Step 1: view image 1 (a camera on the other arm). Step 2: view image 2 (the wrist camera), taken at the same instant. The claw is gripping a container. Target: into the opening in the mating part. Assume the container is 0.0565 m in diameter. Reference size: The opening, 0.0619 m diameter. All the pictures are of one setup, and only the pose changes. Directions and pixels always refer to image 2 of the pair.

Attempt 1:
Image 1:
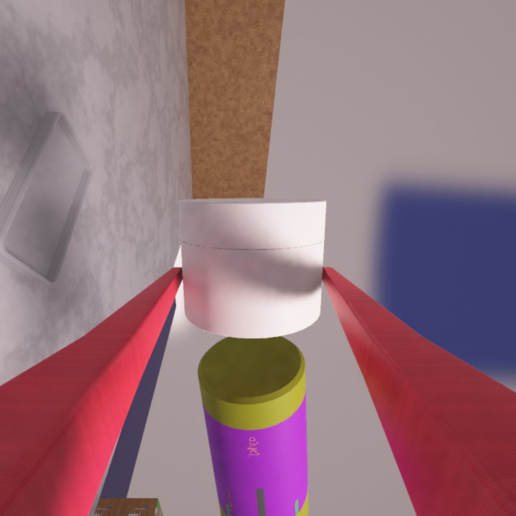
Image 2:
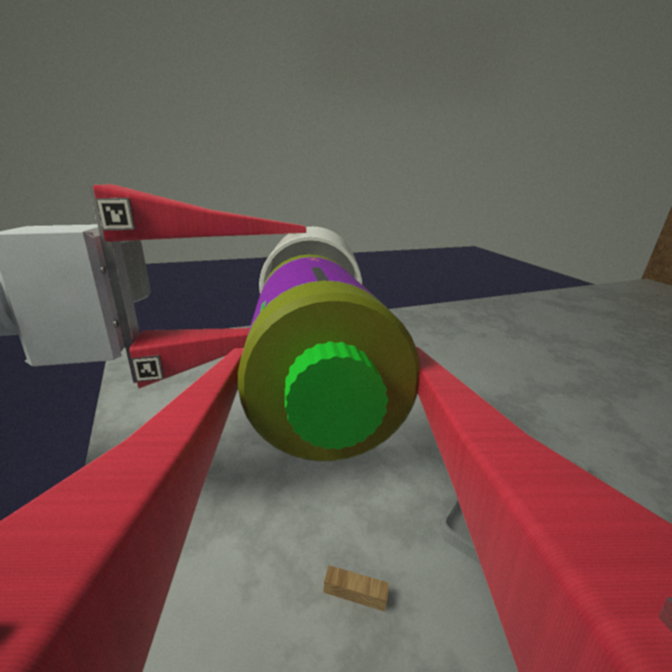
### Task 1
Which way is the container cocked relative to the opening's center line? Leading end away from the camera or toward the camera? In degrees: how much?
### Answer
5° away
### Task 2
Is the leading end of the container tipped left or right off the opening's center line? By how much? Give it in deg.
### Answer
5° left
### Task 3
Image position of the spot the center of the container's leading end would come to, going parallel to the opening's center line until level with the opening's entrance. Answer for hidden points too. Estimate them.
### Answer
(311, 290)

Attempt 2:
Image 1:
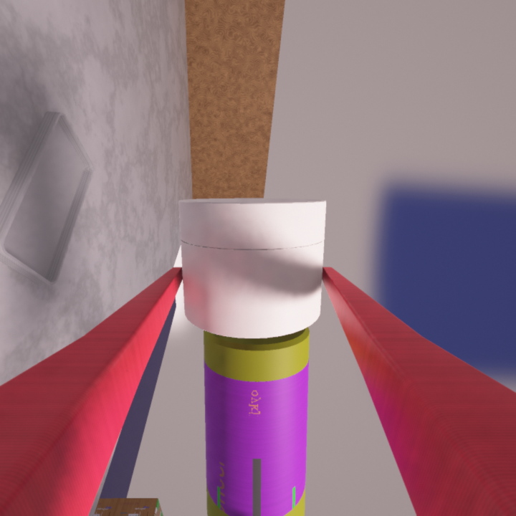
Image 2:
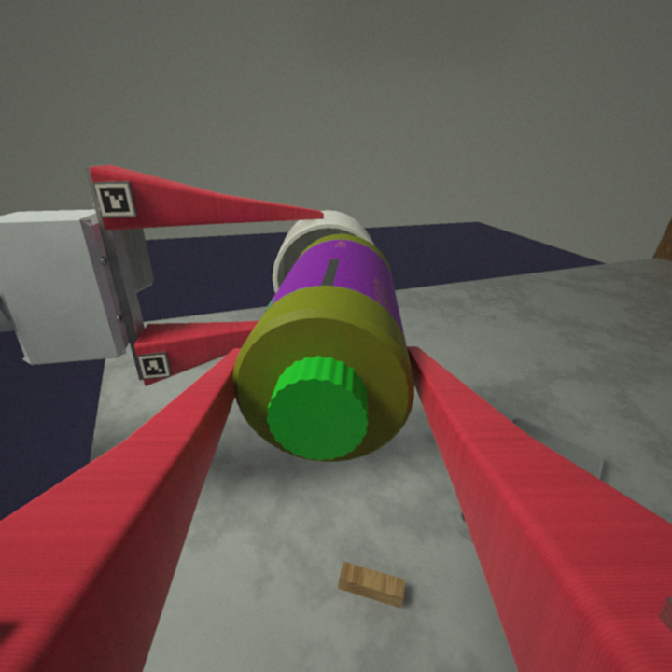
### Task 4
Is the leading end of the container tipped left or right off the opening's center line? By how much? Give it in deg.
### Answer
6° right
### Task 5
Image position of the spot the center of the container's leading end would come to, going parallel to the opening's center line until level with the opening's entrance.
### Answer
(340, 276)

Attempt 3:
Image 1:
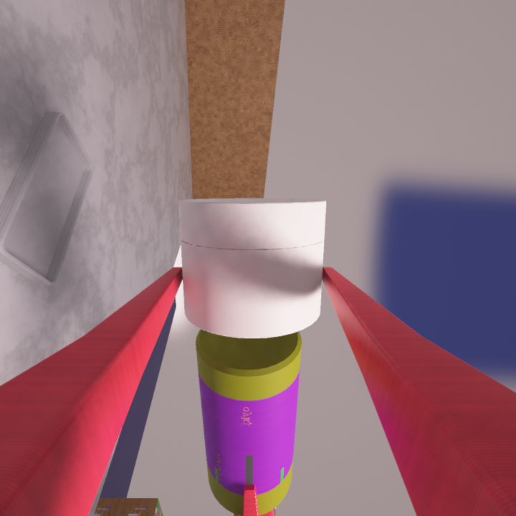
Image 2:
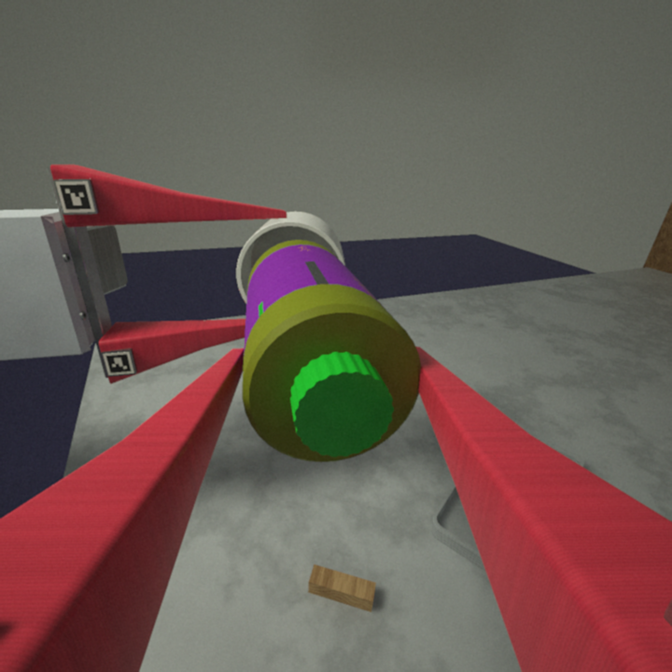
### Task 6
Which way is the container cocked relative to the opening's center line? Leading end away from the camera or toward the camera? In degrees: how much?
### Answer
3° away
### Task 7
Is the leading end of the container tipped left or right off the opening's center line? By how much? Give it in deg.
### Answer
9° left
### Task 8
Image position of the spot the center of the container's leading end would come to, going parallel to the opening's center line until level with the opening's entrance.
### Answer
(300, 281)

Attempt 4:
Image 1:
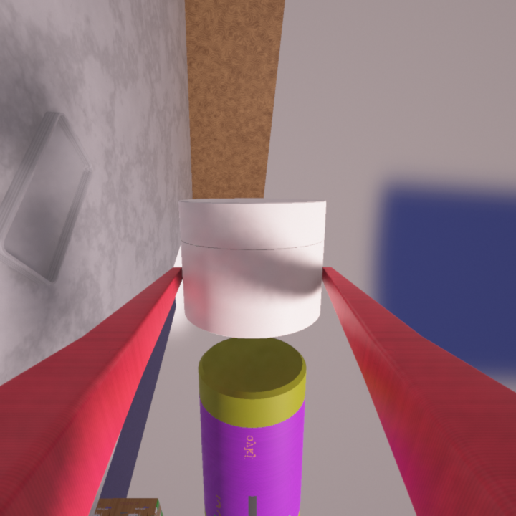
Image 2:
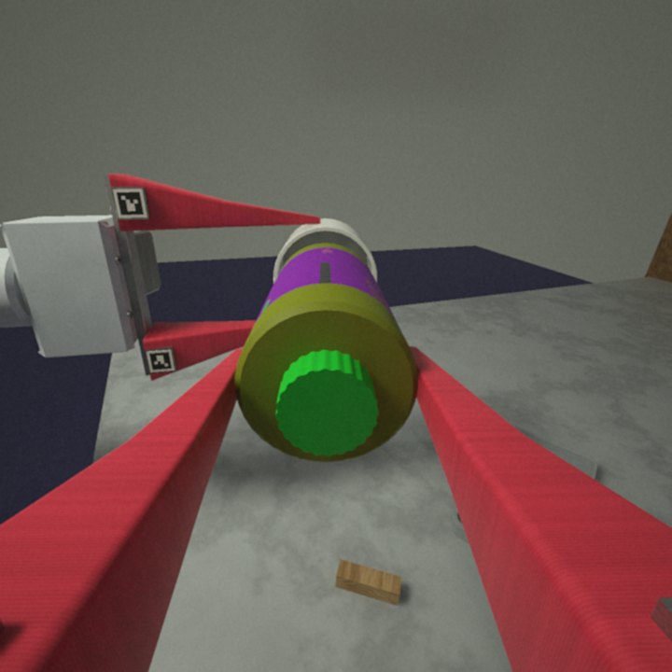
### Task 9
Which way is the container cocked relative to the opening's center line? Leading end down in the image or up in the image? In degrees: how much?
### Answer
0°
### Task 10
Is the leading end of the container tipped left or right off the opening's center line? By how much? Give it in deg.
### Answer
0°
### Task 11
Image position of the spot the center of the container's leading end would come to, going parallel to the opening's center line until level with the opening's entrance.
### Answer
(325, 280)

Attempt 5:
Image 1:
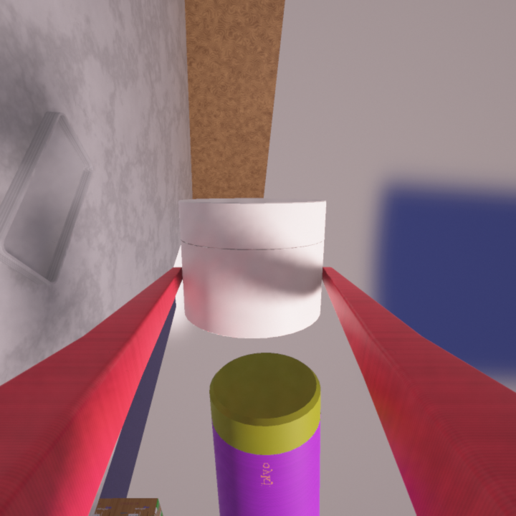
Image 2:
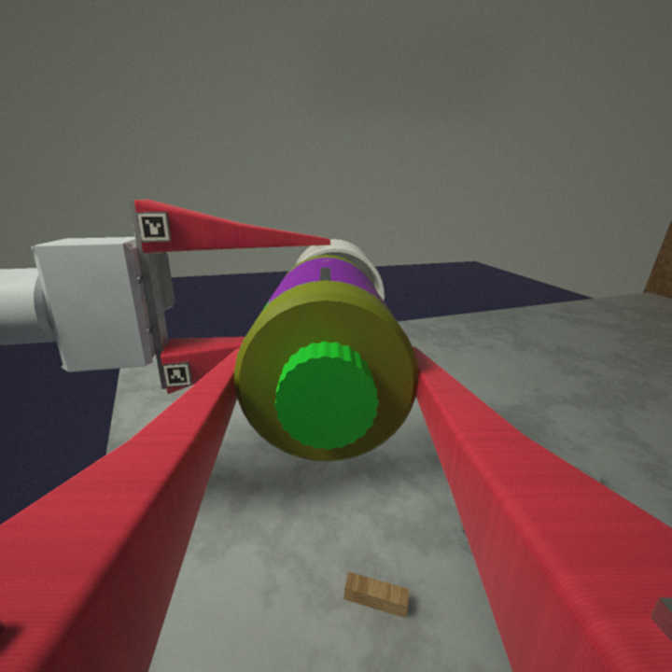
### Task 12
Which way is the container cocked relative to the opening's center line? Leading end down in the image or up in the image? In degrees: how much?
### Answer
2° down
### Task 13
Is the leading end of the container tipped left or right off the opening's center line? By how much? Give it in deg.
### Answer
0°
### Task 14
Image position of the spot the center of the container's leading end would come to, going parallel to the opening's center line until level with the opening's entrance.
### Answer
(326, 289)

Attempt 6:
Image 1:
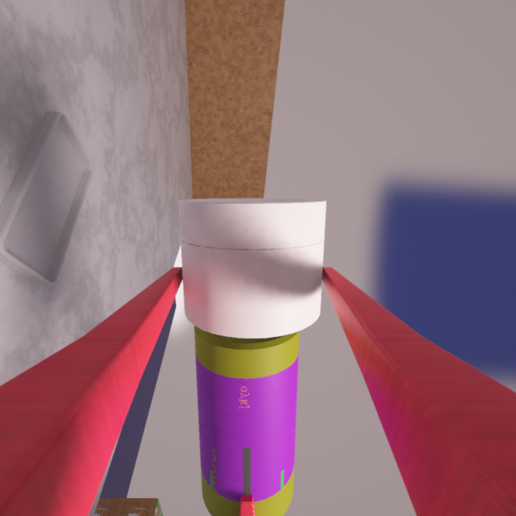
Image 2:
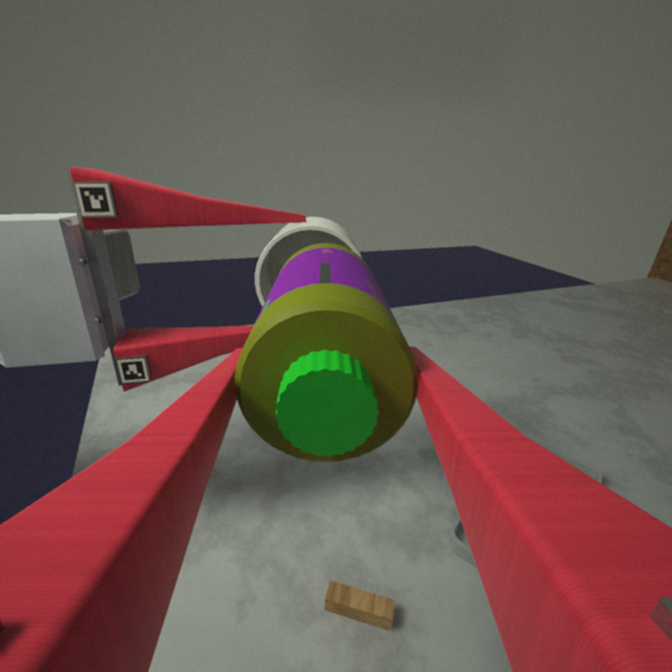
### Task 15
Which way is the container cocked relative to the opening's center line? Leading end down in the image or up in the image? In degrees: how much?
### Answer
0°
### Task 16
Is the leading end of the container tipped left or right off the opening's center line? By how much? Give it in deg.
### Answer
0°
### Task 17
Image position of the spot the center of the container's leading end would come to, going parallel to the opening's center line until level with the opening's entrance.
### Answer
(325, 287)
